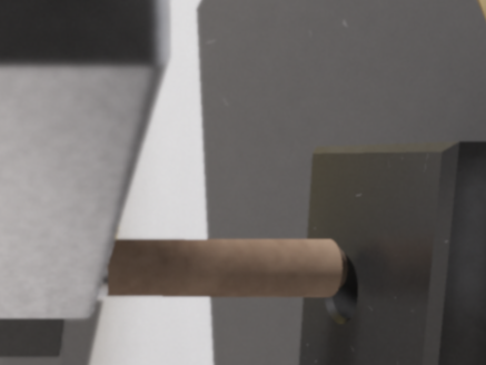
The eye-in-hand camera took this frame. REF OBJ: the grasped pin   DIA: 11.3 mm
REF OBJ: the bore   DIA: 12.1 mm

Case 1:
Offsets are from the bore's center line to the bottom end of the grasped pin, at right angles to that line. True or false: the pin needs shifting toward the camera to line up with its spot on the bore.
False
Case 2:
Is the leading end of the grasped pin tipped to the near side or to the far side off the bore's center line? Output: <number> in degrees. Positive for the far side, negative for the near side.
0
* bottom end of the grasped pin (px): (337, 267)
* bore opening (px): (340, 288)
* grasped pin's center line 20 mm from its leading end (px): (235, 267)
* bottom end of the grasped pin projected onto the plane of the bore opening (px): (350, 267)
